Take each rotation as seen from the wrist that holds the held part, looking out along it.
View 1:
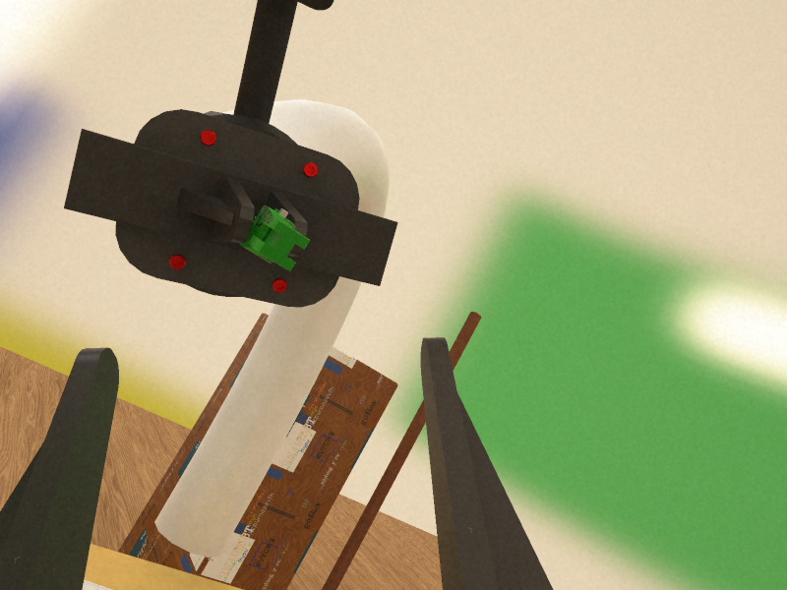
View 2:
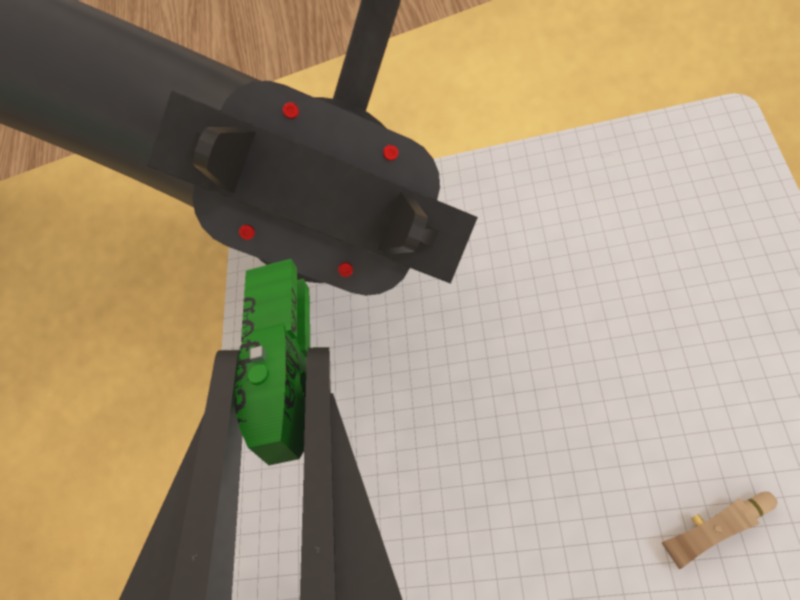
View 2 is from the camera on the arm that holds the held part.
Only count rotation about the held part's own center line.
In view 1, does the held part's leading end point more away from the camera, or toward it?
toward

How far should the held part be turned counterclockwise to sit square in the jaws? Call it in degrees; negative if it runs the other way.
-18
